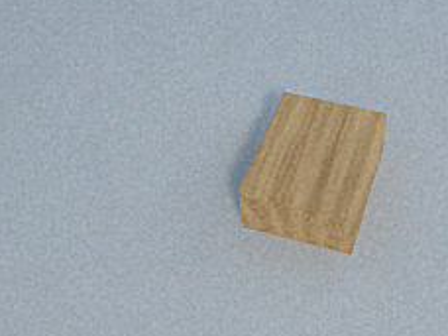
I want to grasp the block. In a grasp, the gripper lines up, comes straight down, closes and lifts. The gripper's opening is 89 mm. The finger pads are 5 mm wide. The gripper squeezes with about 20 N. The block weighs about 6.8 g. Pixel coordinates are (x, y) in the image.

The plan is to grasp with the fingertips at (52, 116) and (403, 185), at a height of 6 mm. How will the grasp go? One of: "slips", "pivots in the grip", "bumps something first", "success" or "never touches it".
success
